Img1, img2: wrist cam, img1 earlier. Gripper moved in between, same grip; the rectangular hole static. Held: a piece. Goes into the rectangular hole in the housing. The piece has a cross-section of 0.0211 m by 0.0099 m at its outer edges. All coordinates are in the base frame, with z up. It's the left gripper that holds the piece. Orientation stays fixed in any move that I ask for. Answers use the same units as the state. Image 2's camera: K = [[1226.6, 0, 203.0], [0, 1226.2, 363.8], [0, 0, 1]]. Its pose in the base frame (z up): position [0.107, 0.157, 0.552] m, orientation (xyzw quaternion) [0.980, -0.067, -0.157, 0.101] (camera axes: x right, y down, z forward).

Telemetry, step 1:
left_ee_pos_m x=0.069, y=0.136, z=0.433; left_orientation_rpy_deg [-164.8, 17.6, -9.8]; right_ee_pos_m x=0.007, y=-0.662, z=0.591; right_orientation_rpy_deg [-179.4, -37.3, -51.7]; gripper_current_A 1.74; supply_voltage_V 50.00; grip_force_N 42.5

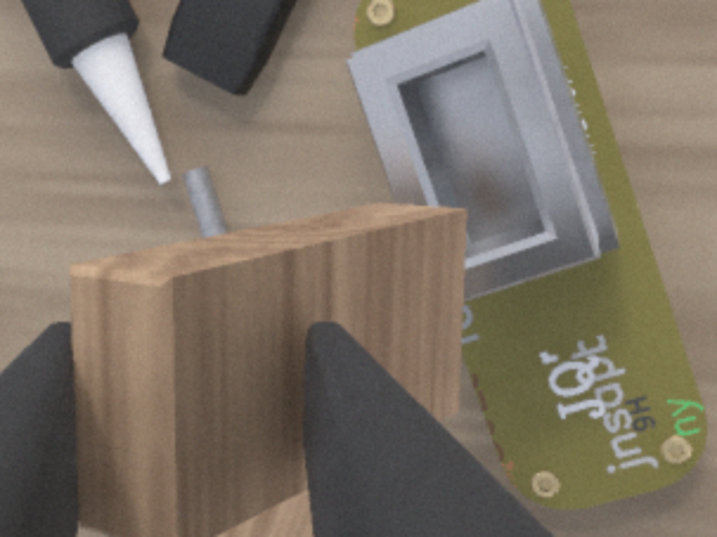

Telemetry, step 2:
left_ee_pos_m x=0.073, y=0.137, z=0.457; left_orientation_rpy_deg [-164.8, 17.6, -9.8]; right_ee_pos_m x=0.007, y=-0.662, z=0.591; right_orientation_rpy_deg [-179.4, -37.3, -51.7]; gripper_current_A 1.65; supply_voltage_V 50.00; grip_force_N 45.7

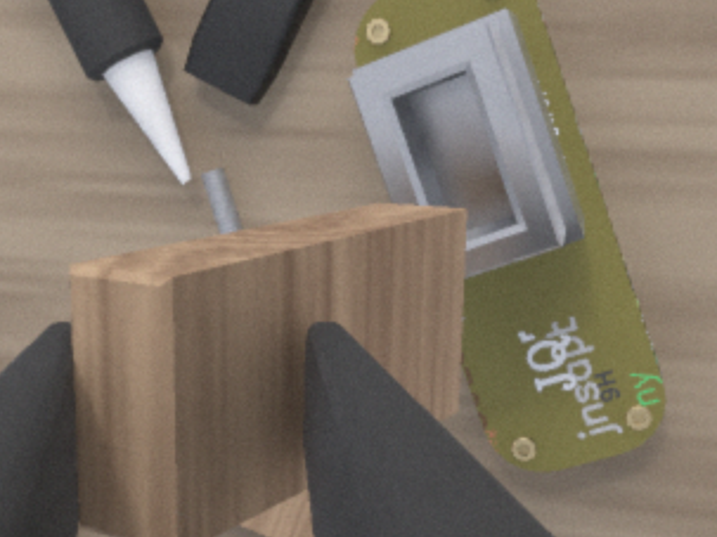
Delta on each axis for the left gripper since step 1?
x=0.004, y=0.001, z=0.024

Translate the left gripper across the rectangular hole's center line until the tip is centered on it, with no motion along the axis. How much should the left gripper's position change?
x=0.001, y=0.012, z=0.000

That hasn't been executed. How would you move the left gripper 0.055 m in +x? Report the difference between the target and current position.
x=0.055, y=0.000, z=0.000
